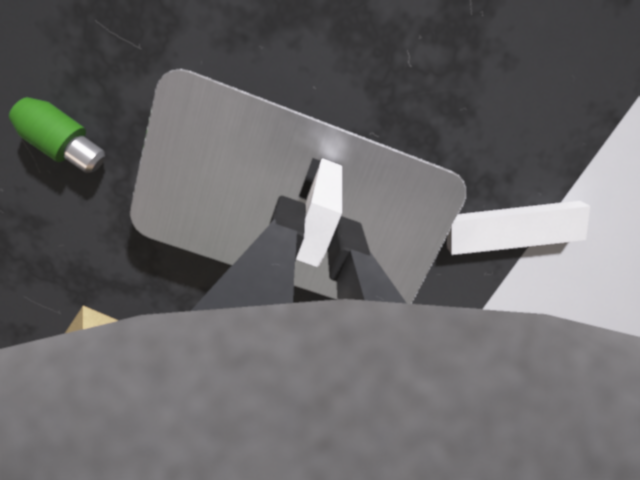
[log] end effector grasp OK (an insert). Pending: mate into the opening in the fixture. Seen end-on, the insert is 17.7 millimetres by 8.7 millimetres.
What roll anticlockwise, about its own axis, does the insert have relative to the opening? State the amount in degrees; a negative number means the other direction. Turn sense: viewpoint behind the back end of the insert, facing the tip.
0

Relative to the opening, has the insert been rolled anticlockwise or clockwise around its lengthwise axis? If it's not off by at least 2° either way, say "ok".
ok

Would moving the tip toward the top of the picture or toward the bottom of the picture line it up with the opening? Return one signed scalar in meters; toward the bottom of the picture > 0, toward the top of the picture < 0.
0.001

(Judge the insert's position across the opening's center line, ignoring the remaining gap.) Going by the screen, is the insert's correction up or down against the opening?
The correction is down on the screen.

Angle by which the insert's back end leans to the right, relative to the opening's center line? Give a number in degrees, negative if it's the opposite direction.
-2

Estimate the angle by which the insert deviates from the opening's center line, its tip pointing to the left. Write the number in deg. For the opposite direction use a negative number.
-2

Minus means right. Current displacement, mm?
-4 mm

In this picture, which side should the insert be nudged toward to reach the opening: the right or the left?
It should be nudged toward the left.

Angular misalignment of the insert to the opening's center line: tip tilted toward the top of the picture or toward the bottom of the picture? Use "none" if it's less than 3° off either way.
none

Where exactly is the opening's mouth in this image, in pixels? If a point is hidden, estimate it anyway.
(315, 181)

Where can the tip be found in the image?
(324, 181)

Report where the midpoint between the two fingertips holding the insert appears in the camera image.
(316, 223)

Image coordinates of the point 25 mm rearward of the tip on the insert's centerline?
(321, 197)

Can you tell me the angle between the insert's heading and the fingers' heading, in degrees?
4

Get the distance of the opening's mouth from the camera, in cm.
18.8 cm

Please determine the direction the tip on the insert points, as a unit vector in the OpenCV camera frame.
[0.05, -0.36, 0.93]

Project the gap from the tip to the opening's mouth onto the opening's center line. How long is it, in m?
Unclear when looking along the axis: probably 0.000 to 0.010 m. A side view would help.

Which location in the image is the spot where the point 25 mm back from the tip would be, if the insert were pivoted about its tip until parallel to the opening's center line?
(324, 198)

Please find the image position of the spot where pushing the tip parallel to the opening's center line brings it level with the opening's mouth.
(324, 179)

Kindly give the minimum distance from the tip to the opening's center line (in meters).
0.004
